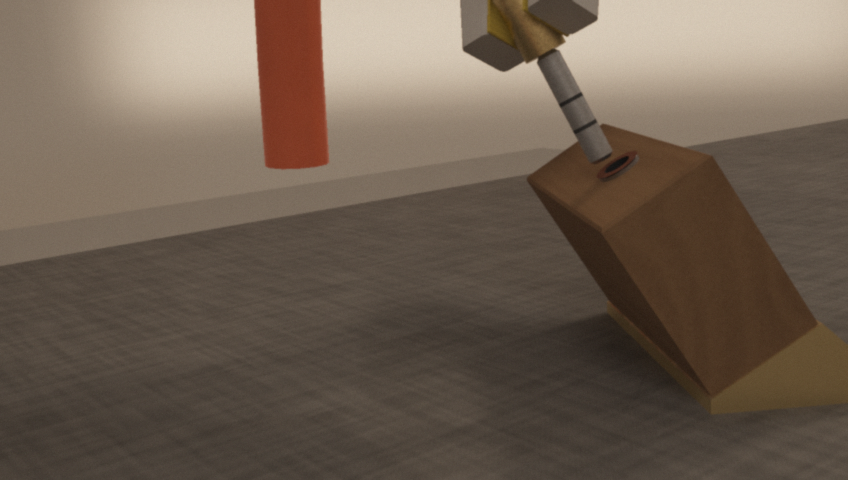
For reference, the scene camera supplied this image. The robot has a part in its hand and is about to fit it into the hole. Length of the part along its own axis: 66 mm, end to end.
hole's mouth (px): x=616, y=164
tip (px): x=602, y=160
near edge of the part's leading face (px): x=603, y=160
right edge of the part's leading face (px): x=610, y=155
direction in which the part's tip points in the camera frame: [0.48, 0.88, 0.06]
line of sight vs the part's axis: 85.3°
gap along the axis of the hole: 2.4 mm
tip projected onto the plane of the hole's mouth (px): x=607, y=167
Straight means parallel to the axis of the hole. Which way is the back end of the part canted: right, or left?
It's canted right.
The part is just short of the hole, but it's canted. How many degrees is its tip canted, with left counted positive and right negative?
+5.3°
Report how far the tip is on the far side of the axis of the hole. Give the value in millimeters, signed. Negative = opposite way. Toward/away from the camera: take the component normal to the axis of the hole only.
2.0
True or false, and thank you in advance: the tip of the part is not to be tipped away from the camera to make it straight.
False
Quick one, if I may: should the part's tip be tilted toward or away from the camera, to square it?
Away
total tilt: 11.1°
